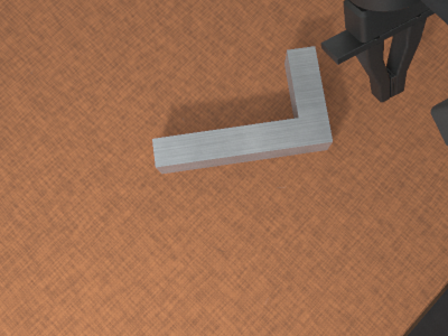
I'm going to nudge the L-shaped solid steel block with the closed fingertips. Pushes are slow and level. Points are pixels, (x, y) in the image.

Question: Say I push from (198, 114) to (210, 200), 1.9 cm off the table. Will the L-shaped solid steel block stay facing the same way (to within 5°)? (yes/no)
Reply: no
